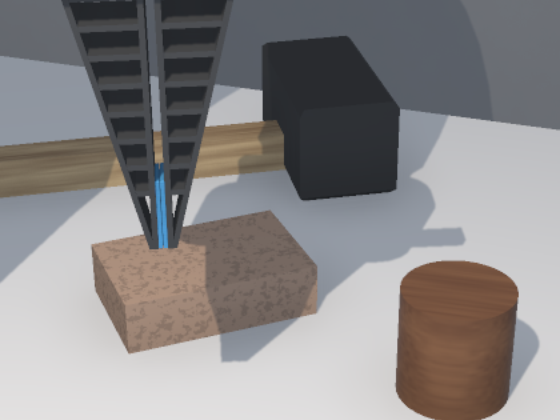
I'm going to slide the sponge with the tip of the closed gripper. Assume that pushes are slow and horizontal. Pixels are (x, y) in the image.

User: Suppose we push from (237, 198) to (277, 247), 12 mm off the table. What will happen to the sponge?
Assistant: It slides, and turns clockwise by about 15° (seen from above).

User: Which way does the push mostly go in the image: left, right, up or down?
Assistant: down
